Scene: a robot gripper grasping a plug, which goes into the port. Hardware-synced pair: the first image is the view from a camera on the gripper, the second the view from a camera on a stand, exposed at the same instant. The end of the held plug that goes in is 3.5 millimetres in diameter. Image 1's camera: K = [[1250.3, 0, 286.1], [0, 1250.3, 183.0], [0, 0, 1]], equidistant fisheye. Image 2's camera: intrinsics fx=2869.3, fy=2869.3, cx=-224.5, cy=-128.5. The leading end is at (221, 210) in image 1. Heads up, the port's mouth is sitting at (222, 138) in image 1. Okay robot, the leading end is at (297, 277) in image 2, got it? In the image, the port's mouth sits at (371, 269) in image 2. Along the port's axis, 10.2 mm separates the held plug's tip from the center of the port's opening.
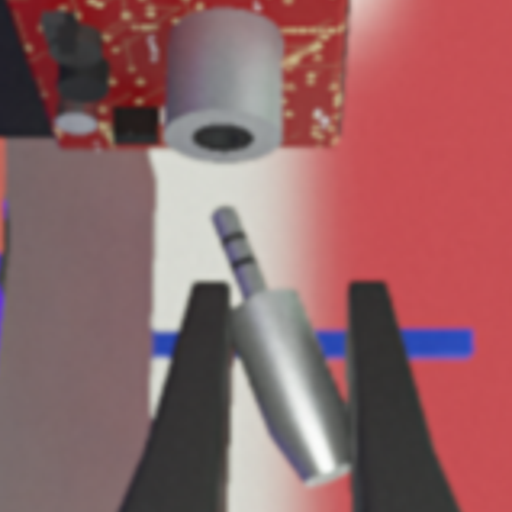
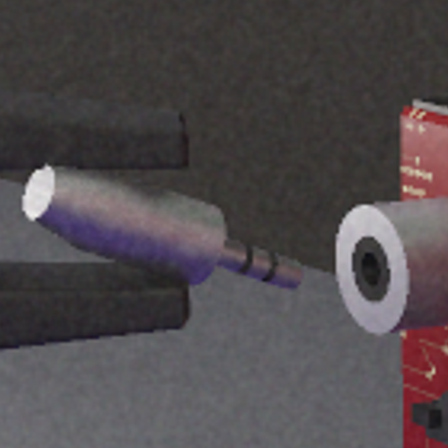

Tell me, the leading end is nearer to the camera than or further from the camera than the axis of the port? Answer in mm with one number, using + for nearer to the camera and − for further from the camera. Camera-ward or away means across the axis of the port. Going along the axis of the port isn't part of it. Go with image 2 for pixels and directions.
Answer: -0.1

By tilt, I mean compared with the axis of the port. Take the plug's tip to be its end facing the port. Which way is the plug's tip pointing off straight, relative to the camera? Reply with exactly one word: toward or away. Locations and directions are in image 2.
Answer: away

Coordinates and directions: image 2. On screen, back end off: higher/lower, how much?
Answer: Higher, 21°
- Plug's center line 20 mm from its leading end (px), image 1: (278, 350)
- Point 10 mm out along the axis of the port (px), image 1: (221, 208)
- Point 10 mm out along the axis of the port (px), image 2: (299, 277)
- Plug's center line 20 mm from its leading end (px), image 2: (158, 231)
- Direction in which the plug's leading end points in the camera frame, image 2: [0.88, 0.32, 0.36]
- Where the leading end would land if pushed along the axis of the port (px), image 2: (370, 268)
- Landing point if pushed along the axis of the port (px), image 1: (223, 137)
